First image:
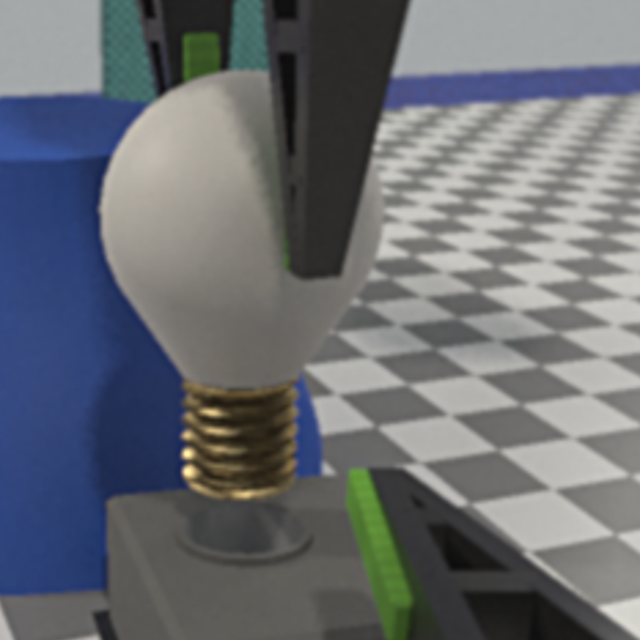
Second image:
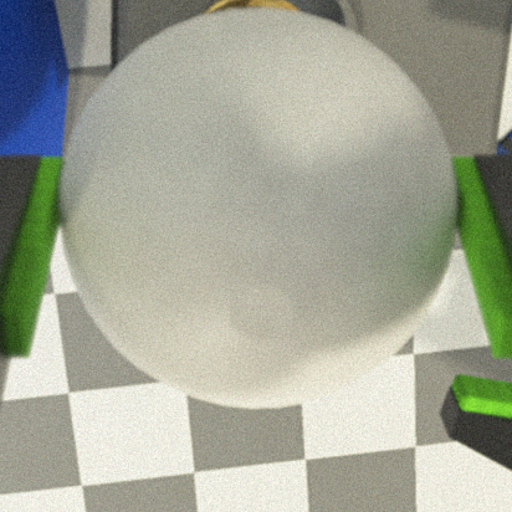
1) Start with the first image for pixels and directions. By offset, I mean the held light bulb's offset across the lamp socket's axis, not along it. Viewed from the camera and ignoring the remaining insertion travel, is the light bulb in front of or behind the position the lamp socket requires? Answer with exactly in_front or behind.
behind

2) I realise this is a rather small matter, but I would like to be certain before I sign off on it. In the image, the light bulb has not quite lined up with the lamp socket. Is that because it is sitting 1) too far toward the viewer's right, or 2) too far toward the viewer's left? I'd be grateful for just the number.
2

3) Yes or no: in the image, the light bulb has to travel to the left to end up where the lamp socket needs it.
No
